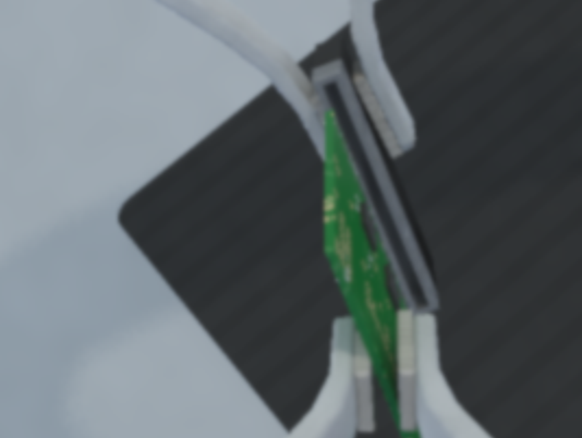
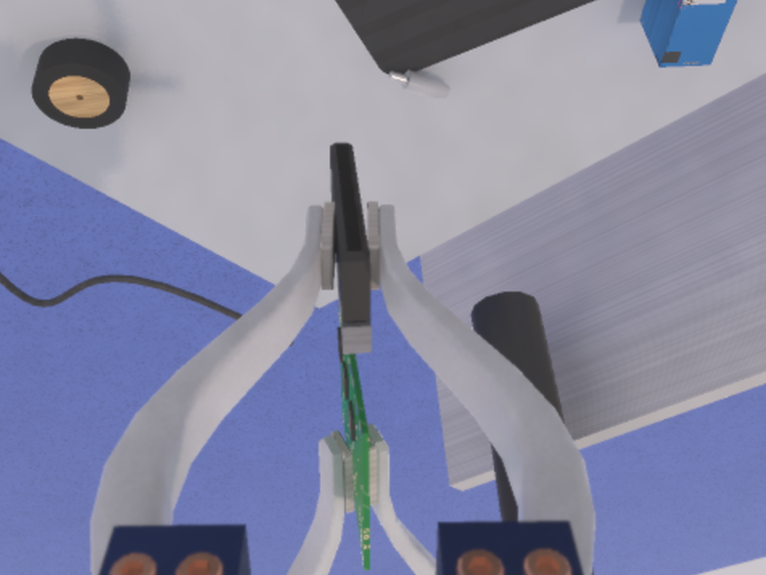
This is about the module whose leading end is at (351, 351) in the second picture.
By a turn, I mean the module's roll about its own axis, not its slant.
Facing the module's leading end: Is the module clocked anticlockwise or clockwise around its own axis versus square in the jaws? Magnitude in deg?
15 degrees clockwise

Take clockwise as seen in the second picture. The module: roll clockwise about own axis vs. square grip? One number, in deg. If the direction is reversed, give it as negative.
15

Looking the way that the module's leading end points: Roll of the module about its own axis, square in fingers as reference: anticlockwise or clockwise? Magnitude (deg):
15 degrees anticlockwise
